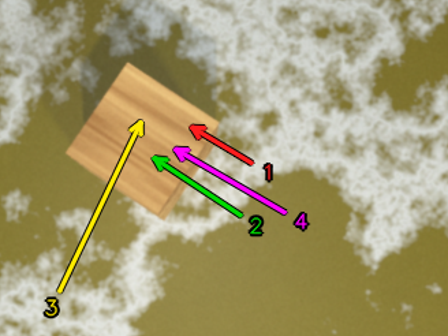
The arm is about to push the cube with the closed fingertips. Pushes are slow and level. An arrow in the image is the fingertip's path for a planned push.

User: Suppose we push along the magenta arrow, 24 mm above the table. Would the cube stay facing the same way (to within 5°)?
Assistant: No
